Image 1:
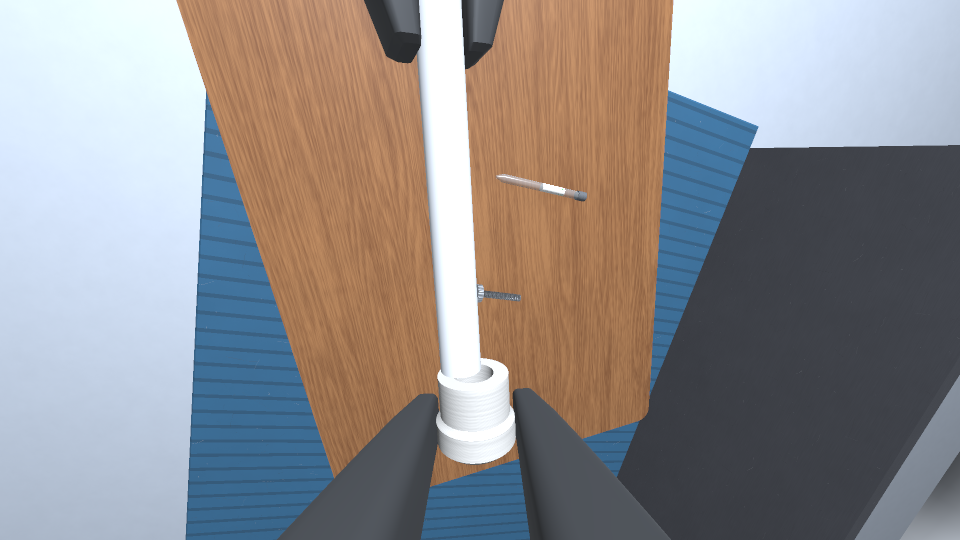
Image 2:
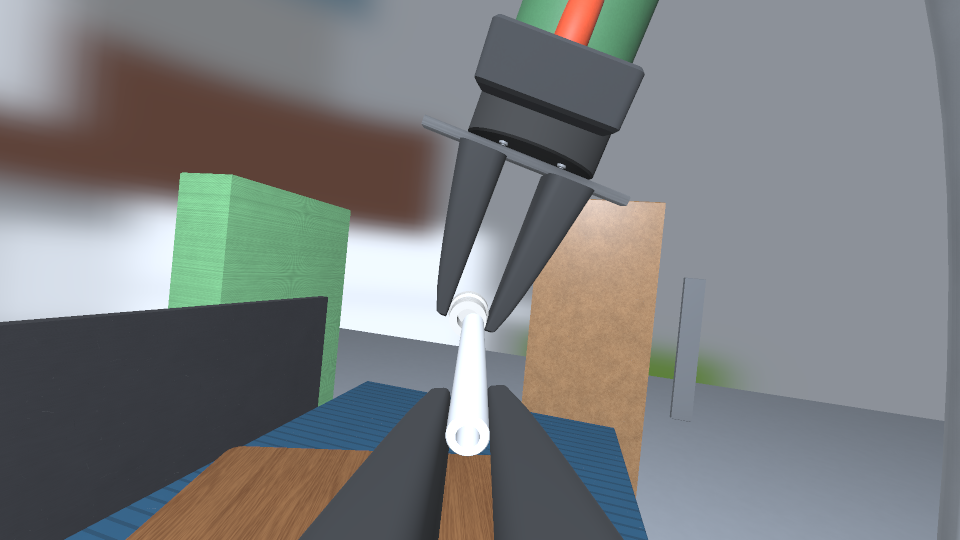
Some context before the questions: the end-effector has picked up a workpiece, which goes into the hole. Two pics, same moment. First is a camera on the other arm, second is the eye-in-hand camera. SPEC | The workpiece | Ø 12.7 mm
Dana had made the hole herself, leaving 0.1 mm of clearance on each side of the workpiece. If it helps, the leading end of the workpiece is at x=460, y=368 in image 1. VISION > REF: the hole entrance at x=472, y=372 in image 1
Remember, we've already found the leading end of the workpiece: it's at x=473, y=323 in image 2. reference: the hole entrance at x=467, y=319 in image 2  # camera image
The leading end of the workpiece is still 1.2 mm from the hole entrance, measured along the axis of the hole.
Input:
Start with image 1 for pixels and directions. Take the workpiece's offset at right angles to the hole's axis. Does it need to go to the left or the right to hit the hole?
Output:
right
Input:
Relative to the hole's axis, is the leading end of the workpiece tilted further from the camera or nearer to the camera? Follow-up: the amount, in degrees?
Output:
further, 1 degree
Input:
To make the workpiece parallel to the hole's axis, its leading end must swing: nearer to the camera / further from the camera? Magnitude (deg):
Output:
nearer, 1 degree
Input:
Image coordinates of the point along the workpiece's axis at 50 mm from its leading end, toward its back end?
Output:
x=450, y=208
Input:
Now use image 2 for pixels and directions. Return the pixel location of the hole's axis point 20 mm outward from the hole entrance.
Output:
x=466, y=330
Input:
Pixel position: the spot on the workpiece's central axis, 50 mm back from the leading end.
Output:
x=471, y=356
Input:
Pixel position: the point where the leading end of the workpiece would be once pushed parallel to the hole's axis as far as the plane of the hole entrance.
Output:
x=473, y=323
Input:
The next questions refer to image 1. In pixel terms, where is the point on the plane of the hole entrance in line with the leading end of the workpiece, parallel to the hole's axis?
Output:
x=461, y=372
